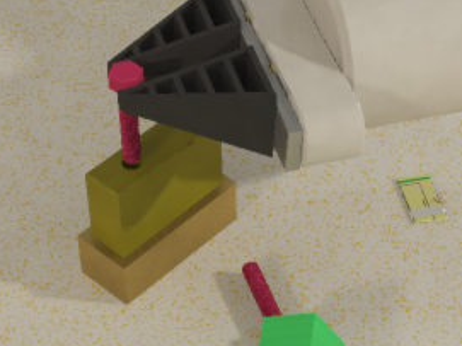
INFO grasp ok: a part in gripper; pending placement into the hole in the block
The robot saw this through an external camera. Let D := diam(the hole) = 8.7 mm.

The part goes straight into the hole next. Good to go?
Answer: Yes. It's lined up and straight, so slide it straight in.

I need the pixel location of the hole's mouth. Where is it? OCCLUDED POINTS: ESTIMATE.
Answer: (131, 162)

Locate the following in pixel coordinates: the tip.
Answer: (131, 157)

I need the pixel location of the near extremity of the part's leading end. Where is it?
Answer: (132, 163)

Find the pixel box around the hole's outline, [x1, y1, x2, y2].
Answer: [121, 155, 142, 169]

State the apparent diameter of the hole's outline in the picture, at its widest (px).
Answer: 21 px

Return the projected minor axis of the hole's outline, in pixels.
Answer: 14 px

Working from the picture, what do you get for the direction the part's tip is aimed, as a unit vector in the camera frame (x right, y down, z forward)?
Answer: [0.01, 0.67, 0.74]

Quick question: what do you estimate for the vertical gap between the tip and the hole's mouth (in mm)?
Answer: 3 mm

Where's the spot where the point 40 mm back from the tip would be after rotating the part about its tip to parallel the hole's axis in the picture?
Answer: (126, 84)

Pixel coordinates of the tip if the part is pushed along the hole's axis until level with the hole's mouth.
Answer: (132, 162)

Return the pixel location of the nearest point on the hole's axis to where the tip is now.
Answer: (131, 157)
